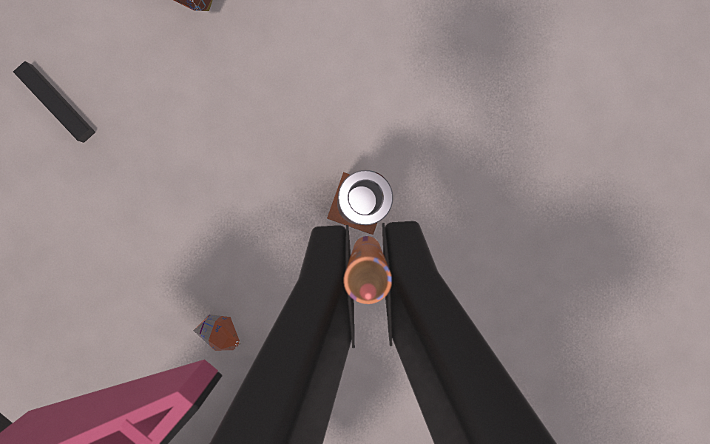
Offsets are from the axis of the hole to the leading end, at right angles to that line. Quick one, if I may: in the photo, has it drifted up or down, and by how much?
Down, 16.4 mm
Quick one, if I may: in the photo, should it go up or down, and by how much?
Up, 16.4 mm
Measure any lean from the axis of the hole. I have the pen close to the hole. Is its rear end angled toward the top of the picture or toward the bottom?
Bottom
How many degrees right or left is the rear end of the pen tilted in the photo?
3.2° left.
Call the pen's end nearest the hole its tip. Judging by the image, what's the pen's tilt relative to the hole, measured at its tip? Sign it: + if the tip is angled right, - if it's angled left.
3.2°
